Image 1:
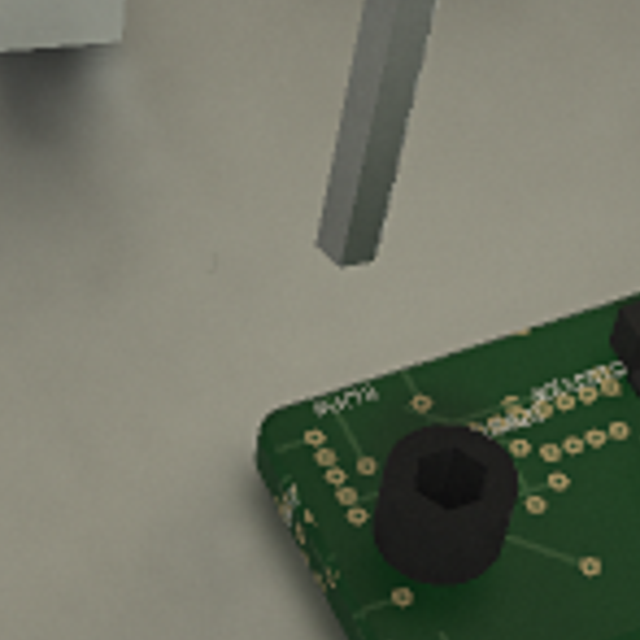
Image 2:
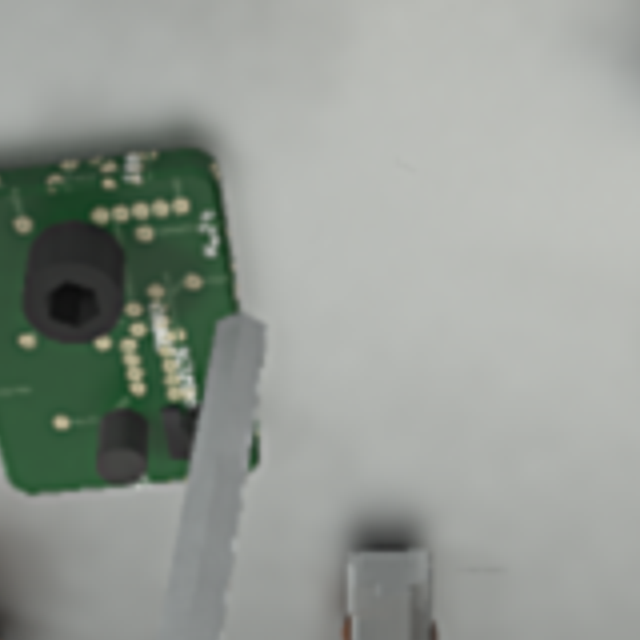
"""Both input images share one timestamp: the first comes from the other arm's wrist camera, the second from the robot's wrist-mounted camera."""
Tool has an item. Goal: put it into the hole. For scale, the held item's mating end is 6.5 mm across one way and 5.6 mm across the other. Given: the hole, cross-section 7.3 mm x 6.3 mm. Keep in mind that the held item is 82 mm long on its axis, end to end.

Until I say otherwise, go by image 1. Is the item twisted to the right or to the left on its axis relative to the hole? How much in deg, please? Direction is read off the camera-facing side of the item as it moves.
9 degrees left
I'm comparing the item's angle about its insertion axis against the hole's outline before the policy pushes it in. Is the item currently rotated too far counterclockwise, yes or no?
No.
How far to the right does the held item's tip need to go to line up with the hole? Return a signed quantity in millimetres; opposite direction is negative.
13.8
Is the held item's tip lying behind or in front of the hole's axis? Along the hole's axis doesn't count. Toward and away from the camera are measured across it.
Behind
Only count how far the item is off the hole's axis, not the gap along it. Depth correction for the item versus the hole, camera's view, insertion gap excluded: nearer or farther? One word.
nearer
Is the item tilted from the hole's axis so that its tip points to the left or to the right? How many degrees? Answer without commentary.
1 degree left
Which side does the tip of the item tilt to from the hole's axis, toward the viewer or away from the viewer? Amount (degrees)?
6 degrees away
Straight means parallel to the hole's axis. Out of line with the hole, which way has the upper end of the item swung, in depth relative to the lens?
Toward the lens
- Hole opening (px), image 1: (451, 478)
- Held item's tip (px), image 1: (348, 241)
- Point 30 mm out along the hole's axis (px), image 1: (503, 278)
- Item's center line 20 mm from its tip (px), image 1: (375, 118)
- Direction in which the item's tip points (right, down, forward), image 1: [0.04, 0.42, 0.91]
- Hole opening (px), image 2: (72, 304)
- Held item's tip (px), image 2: (242, 332)
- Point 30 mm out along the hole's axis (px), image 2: (53, 474)
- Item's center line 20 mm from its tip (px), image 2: (222, 446)
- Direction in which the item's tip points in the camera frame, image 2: [0.16, -0.68, 0.72]
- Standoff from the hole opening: 11.6 mm
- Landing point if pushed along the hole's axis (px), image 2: (241, 271)
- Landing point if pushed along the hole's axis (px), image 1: (334, 317)
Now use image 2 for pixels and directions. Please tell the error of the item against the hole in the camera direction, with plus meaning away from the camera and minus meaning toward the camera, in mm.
-6.2 mm
